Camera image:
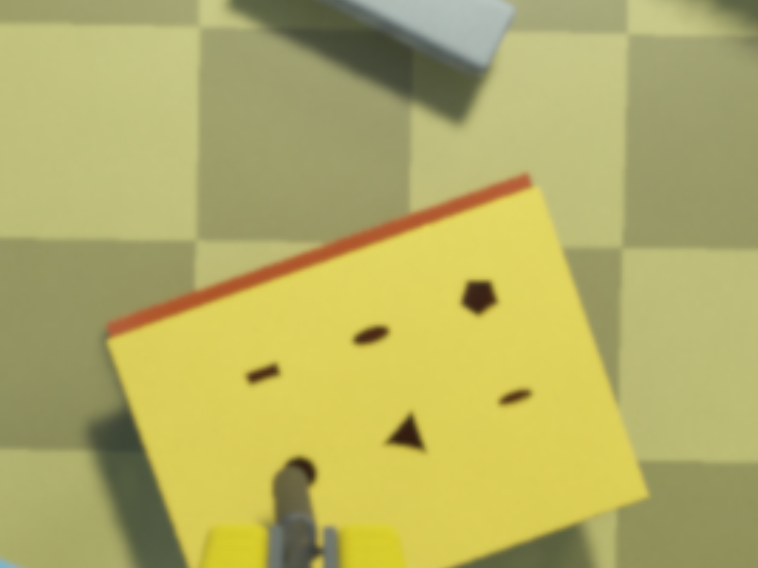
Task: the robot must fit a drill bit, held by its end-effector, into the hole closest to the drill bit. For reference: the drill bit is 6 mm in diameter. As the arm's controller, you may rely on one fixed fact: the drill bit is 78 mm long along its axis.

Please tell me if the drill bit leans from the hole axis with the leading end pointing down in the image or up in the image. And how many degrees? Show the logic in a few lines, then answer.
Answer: Leading end at (289, 483)
30 mm back along its center line: (296, 527)
If it were straight, that would be at (287, 527)
The difference has a component of 0.1 px down in the image
At about 6.99 px/mm, that's 0.1 / 6.99 = 0.0 mm
Its rear end leans asin(0.0 / 30) = 0° that way
So: 0 degrees
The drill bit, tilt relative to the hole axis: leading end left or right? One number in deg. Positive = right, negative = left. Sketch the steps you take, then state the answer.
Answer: Leading end at (289, 483)
30 mm back along its center line: (296, 527)
If it were straight, that would be at (287, 527)
The difference has a component of 8.8 px right
At about 7.04 px/mm, that's 8.8 / 7.04 = 1.2 mm
Its rear end leans asin(1.2 / 30) = 2° that way, so its leading end points left
So: -2
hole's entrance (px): (299, 475)
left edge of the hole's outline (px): (281, 475)
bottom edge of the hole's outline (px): (299, 493)
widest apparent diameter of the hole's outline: 36 px
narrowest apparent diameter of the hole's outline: 35 px
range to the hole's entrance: 23.7 cm
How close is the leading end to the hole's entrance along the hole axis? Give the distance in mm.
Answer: Unclear when looking along the axis: about 6 to 31 mm. A side view would help.
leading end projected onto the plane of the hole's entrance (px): (290, 469)
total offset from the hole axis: 1.9 mm
